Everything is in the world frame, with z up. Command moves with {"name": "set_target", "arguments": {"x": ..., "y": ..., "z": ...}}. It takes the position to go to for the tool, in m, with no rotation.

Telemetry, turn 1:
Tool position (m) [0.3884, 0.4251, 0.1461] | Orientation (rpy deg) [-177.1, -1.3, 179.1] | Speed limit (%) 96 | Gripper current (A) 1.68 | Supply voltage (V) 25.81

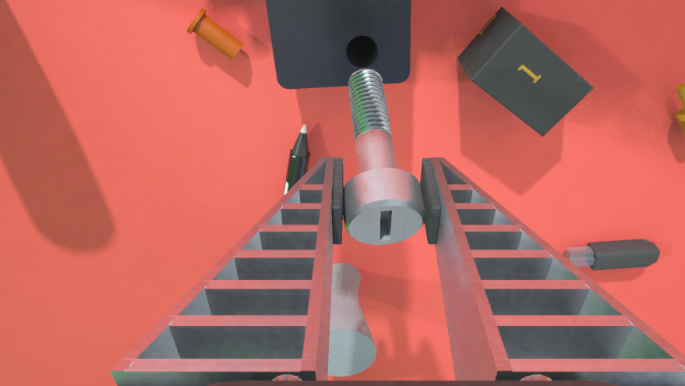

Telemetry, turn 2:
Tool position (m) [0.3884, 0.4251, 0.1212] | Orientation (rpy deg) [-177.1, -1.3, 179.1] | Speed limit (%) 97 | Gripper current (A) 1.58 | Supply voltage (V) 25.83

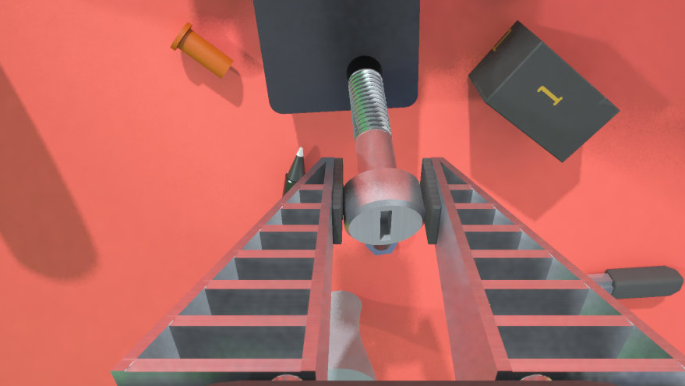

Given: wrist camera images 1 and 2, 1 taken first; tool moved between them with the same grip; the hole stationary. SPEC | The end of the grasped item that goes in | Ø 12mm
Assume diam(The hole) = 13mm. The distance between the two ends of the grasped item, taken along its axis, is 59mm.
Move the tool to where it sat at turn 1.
{"name": "set_target", "arguments": {"x": 0.3884, "y": 0.4251, "z": 0.1461}}
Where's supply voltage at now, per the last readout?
25.83 V
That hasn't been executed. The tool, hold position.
{"name": "set_target", "arguments": {"x": 0.3884, "y": 0.4251, "z": 0.1212}}
